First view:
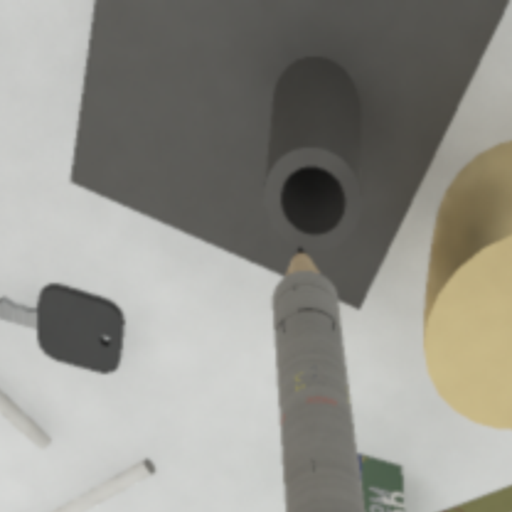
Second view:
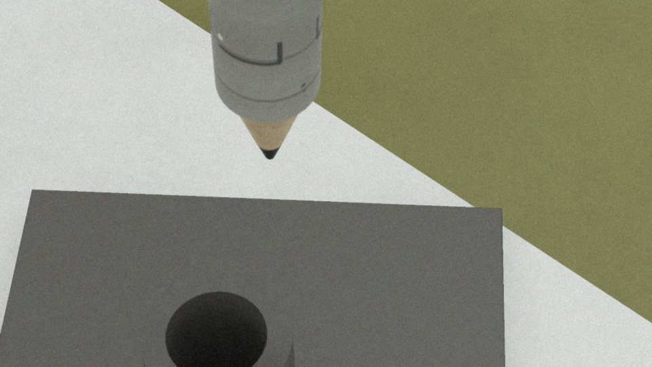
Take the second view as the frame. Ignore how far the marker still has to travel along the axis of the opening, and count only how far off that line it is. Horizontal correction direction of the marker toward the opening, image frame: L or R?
L
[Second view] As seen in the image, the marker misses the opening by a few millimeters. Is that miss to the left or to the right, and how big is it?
To the right, 11 mm
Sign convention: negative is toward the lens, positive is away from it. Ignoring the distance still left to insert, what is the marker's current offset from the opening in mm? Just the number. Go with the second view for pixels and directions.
4
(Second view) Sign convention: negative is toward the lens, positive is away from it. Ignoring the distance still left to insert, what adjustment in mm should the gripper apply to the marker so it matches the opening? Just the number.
-4
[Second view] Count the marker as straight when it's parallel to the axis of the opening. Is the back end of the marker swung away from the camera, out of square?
No
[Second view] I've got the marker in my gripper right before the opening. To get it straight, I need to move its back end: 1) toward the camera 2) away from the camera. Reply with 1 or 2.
2
